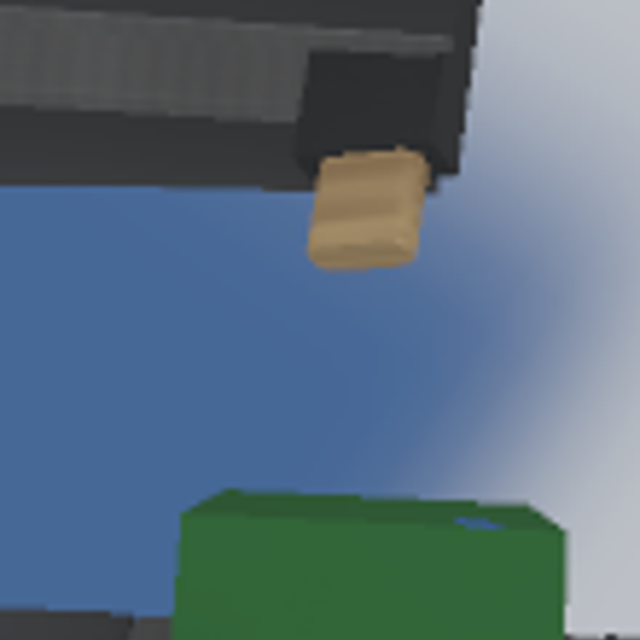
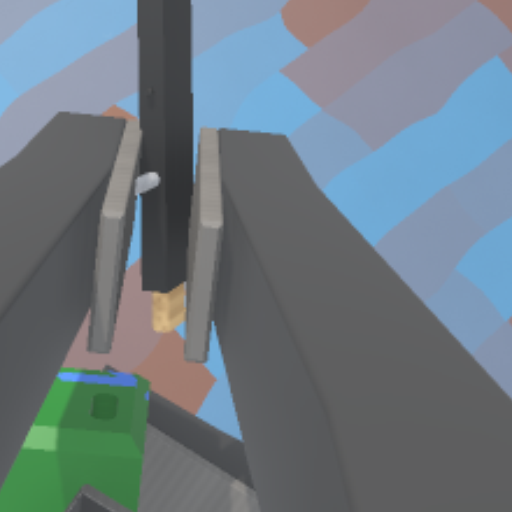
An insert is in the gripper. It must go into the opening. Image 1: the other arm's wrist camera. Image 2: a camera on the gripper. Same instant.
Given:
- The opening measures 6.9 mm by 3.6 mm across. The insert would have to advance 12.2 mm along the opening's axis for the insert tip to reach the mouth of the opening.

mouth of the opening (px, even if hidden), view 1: (344, 515)
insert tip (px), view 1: (360, 256)
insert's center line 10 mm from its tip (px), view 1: (385, 99)
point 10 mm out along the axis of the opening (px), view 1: (354, 342)
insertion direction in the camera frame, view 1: [-0.02, 0.93, -0.37]
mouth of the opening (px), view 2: (104, 406)
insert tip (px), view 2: (169, 324)
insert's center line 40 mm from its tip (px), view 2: (165, 24)
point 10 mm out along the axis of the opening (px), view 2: (112, 335)
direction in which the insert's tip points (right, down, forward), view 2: [0.01, 1.00, 0.03]
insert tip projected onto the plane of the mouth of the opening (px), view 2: (159, 410)
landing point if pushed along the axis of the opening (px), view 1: (347, 475)
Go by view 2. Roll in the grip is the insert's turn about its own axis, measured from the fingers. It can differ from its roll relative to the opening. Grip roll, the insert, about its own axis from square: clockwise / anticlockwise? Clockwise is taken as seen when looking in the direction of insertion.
clockwise
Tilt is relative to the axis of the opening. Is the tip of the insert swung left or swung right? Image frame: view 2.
It's swung right.
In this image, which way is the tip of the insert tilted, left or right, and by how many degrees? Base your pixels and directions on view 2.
Right, 7 degrees
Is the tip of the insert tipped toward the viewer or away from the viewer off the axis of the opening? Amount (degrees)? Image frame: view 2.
toward, 5 degrees
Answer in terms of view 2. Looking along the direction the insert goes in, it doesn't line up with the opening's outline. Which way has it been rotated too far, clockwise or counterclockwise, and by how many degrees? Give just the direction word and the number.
clockwise 25
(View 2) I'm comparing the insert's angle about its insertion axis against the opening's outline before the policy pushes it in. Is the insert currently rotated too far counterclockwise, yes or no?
No.
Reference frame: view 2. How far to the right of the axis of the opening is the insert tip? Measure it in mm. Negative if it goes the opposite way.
7.4
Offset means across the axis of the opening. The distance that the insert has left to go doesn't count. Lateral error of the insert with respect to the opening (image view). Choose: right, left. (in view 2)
Right
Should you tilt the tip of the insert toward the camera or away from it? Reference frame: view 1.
away
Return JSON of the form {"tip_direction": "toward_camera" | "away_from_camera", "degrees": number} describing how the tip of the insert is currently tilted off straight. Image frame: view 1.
{"tip_direction": "toward_camera", "degrees": 7}
